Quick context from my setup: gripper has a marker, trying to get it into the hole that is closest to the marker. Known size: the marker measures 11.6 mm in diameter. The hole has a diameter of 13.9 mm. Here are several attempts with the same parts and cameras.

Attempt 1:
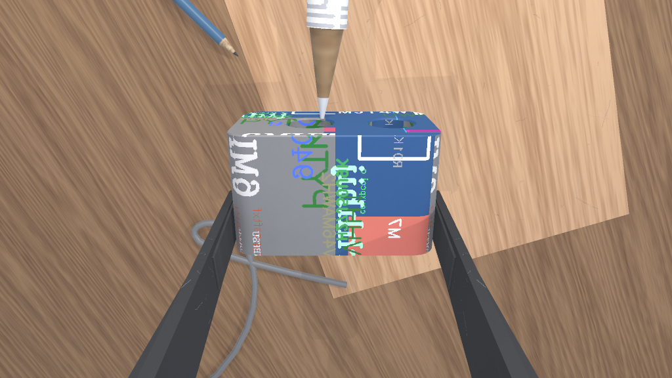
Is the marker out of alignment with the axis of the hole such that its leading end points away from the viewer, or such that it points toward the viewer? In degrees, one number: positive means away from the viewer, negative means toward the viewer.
+2.5
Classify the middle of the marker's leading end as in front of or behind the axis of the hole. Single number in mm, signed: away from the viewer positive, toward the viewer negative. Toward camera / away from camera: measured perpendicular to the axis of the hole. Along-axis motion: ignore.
+5
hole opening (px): (309, 122)
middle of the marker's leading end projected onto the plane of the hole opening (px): (322, 119)

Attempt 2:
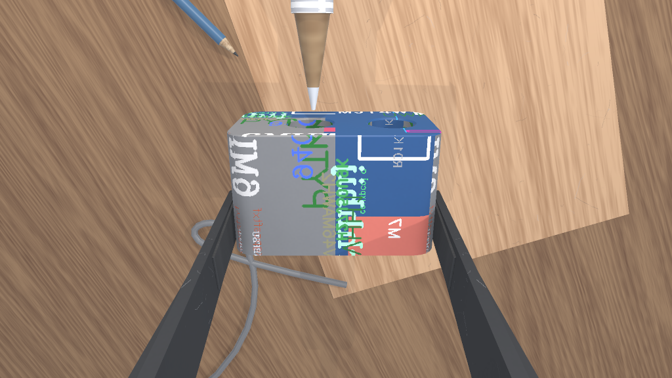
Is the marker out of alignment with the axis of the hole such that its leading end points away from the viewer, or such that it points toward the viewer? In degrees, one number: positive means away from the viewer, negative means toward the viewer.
-0.2
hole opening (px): (309, 122)
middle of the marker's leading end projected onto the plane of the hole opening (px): (313, 122)
